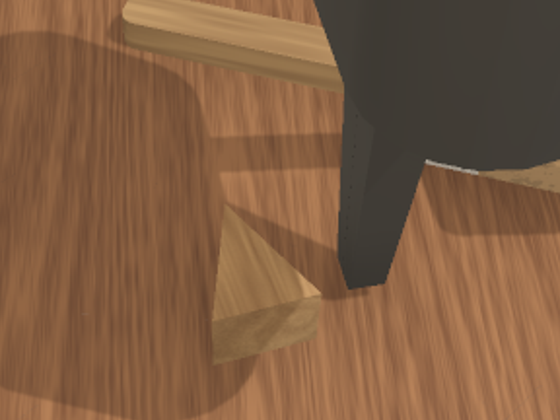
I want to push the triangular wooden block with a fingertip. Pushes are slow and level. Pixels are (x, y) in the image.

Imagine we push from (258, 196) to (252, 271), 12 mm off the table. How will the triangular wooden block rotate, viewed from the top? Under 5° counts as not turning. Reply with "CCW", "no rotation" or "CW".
CCW
